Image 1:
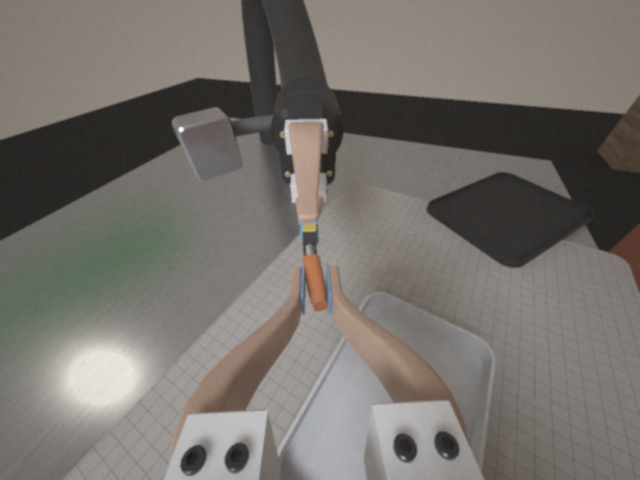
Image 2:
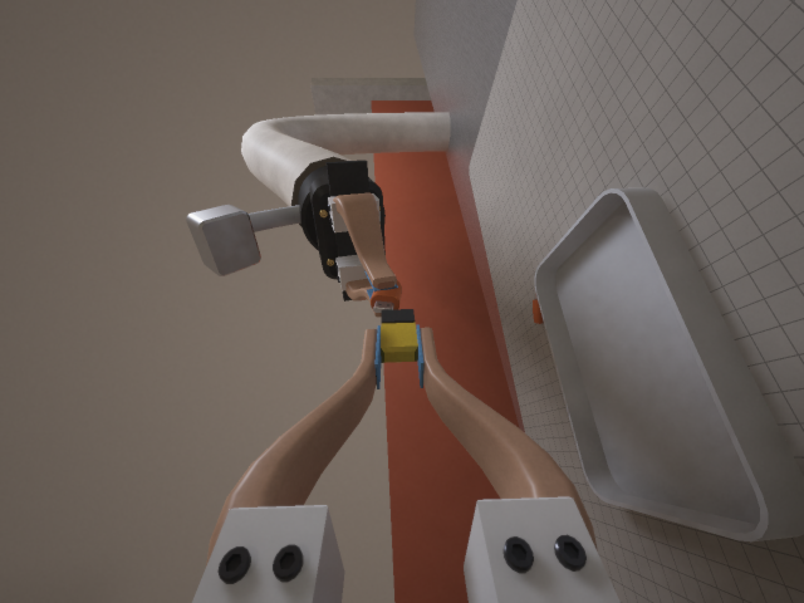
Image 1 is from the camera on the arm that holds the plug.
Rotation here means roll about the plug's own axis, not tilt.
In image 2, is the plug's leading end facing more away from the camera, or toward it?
Toward
